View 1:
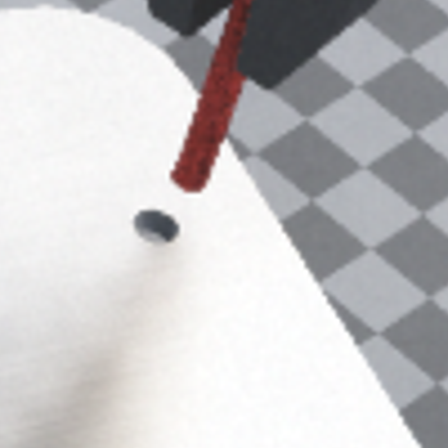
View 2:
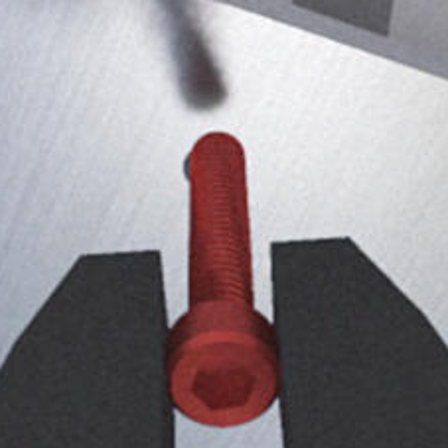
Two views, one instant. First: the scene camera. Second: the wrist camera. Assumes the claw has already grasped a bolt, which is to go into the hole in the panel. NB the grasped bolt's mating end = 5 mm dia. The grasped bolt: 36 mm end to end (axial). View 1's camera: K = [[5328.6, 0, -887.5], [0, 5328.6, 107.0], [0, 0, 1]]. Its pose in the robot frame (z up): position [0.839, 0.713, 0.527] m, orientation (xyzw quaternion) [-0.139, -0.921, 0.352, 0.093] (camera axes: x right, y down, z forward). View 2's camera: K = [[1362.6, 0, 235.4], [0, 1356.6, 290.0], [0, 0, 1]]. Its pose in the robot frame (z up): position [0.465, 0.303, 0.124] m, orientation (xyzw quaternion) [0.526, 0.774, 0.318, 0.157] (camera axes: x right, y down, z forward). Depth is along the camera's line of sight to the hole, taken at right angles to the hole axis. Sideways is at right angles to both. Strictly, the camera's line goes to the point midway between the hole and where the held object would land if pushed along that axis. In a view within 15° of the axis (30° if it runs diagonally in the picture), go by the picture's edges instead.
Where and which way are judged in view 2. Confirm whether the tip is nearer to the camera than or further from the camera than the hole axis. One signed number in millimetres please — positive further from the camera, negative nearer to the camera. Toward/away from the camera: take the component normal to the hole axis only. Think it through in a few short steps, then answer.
View 2: tip at (217, 154), hole at (214, 166)
View 1: tip at (188, 182), hole at (155, 226)
Let g be the gap along the axis, d the offset away from view 2's camera, and s the offset to the right in view 2
s ≈ 0.4 mm
In view 2 it looks -1.0 mm out along the axis: 0.59 g + 0.81 d = -1.0
In view 1 it looks 6.7 mm out along the axis: 0.69 g - 0.67 d - 0.26 s = 6.7
Solving: g = 5.1 mm, d = -4.9 mm
So: -4.9
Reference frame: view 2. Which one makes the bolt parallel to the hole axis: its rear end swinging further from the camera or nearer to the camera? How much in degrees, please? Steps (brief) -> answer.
Tip at (217, 154)
30 mm back along its center line: (222, 339)
If it were straight, that would be at (252, 399)
The difference has a component of 57.6 px nearer to the camera
At about 10.15 px/mm, that's 57.6 / 10.15 = 5.7 mm
Its rear end leans asin(5.7 / 30) = 11° that way, so its tip points further from the camera
So: 11° further
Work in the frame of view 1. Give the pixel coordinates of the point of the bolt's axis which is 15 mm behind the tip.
(221, 90)
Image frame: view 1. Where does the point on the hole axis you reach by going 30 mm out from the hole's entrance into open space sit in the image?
(208, 68)
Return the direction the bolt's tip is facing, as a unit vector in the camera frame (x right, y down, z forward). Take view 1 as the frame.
[-0.16, 0.78, 0.60]
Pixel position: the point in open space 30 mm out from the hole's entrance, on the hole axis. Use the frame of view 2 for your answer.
(246, 396)
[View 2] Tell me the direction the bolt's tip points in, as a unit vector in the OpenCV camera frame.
[-0.02, -0.51, 0.86]
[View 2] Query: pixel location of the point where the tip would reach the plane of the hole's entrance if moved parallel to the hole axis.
(213, 122)
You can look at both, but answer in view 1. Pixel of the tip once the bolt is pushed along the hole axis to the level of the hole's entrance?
(179, 208)
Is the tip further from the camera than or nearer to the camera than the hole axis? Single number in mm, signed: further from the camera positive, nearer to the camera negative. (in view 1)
4.4
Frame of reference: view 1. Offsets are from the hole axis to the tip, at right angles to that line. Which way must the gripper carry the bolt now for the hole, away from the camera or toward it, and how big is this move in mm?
Toward the camera, 4.4 mm.
